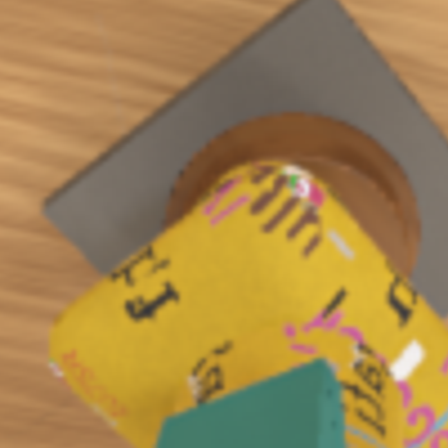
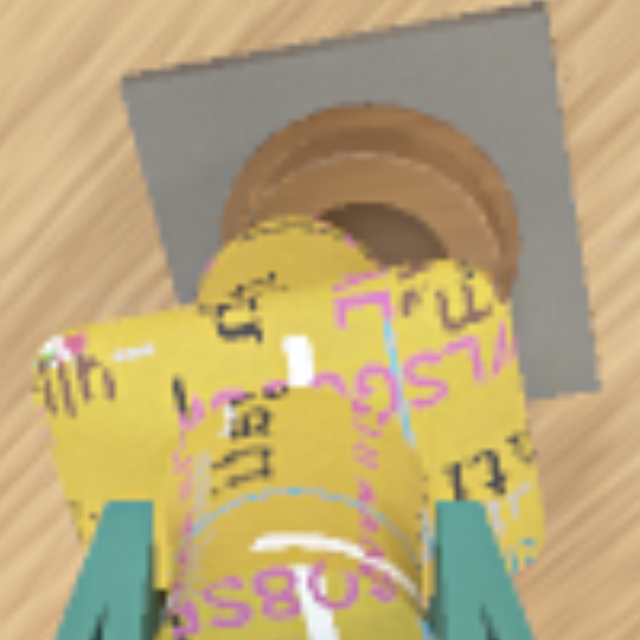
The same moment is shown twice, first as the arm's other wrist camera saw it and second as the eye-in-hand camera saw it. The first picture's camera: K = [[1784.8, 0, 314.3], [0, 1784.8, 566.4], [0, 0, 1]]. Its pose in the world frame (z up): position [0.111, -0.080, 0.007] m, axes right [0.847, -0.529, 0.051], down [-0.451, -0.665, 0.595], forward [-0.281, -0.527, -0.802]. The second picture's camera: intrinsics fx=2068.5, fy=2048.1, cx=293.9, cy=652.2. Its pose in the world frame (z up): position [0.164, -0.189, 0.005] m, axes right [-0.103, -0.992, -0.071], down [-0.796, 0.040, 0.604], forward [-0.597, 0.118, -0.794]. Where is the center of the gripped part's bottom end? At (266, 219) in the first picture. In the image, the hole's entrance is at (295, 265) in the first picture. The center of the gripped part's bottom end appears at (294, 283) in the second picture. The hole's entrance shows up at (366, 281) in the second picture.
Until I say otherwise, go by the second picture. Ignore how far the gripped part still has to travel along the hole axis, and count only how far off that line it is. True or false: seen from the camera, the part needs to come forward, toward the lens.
True
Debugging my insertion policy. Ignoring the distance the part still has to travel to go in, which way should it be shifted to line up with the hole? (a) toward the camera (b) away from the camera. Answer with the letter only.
a
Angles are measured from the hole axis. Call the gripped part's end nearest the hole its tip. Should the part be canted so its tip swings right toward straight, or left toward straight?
Right
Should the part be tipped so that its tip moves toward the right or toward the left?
Its tip should move toward the right.
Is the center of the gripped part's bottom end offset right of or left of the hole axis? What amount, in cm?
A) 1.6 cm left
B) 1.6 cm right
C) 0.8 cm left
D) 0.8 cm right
C
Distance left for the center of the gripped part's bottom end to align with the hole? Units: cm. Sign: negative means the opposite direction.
-0.8
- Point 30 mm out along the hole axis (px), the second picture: (352, 424)
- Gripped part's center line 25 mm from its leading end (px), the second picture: (294, 402)
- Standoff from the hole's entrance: 0.1 cm
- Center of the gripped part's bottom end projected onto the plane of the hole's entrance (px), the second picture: (294, 280)
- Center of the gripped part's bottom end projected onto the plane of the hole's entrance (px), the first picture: (266, 216)
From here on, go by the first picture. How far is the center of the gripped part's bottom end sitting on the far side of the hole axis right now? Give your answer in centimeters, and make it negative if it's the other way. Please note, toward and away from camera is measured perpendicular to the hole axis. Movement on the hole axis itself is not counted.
-0.7
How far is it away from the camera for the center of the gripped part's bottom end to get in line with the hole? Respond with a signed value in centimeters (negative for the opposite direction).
+0.7
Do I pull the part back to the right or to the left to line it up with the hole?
right
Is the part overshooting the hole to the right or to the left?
left
